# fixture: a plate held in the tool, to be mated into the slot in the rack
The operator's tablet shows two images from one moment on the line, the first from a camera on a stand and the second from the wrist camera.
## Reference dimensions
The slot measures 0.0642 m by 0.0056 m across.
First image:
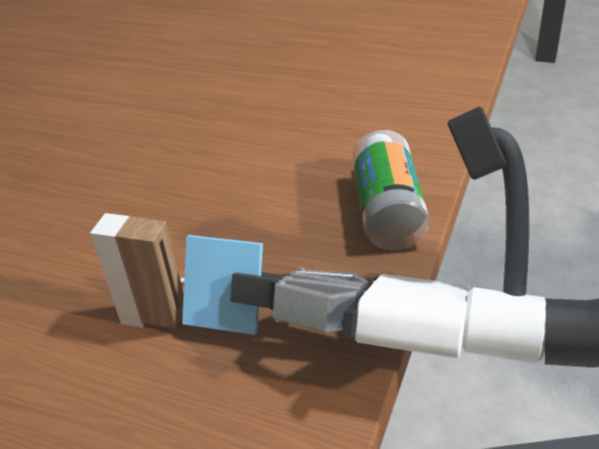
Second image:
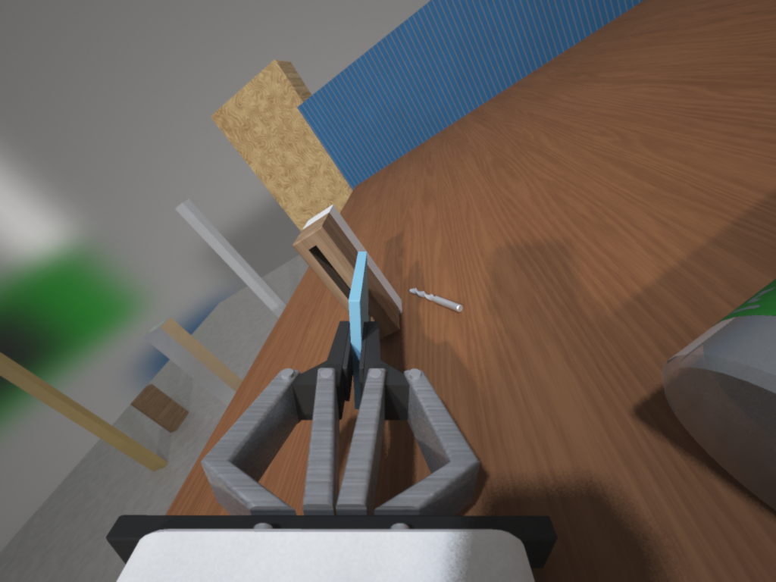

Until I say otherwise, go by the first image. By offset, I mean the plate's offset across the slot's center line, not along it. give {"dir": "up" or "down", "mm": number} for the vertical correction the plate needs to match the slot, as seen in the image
{"dir": "up", "mm": 1.2}
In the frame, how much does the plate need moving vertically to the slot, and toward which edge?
1.2 mm, toward the top edge
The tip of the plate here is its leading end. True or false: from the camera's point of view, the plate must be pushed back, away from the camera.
False
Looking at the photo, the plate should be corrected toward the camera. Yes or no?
Yes
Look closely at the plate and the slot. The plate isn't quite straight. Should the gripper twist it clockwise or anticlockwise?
anticlockwise
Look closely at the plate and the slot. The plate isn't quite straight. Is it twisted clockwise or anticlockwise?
clockwise
